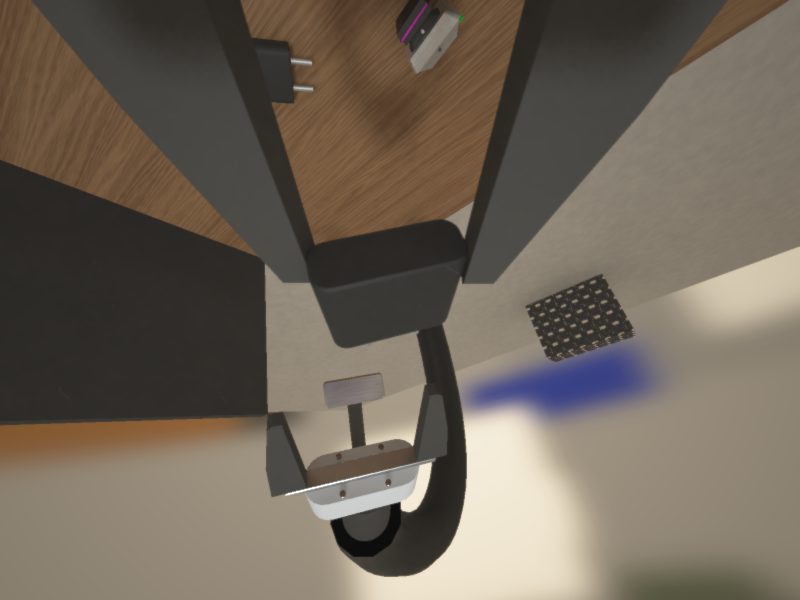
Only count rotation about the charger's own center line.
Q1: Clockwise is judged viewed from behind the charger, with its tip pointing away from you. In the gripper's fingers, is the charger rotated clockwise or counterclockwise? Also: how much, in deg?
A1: 16° counterclockwise
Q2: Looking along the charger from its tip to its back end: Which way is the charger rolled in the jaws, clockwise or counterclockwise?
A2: clockwise
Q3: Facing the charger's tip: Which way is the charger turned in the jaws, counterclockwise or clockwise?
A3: clockwise
